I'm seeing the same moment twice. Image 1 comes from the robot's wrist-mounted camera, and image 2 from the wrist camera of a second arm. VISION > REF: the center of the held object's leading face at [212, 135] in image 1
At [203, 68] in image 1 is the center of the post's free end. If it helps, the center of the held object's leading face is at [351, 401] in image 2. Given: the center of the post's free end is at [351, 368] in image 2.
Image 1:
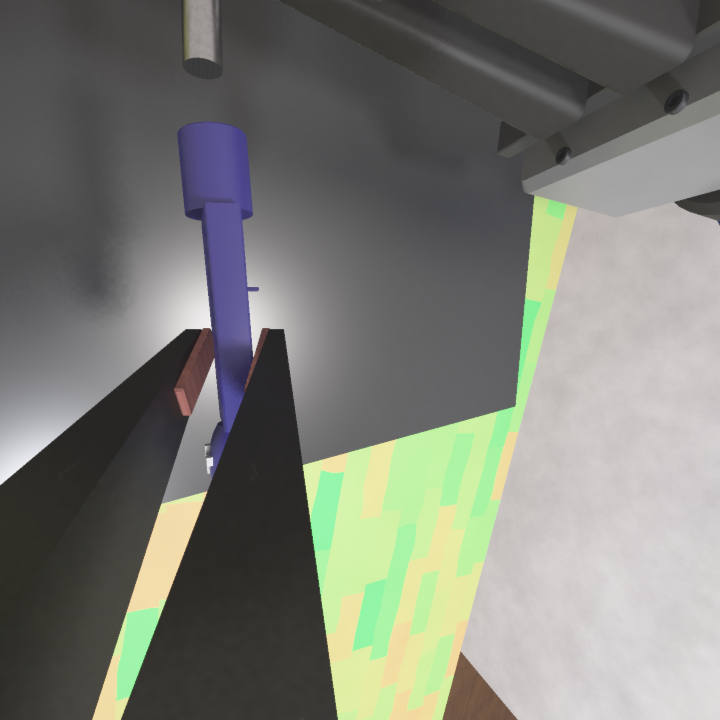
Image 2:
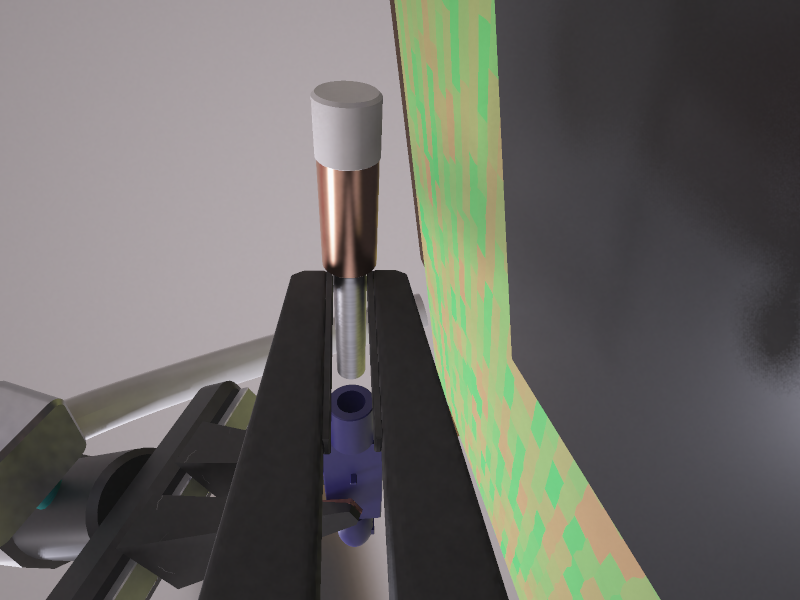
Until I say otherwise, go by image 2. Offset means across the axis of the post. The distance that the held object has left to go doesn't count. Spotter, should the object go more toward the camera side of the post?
No

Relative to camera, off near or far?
Near

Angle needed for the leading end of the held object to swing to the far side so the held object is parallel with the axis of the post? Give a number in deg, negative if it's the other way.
-3.9

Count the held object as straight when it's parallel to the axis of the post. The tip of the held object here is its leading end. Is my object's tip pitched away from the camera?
Yes.
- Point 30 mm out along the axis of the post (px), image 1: [206, 231]
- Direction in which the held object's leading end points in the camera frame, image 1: [-0.06, -0.99, -0.10]
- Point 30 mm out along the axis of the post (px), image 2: [352, 434]
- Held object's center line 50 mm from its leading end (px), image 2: [354, 501]
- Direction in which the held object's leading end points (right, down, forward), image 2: [0.04, -0.80, -0.60]
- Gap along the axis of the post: 11.9 mm
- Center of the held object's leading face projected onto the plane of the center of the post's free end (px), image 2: [350, 372]
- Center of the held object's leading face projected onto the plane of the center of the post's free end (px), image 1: [211, 69]

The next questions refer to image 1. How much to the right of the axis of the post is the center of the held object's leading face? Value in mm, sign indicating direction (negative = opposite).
1.5

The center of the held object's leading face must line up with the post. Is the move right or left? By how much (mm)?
Left, 1.5 mm
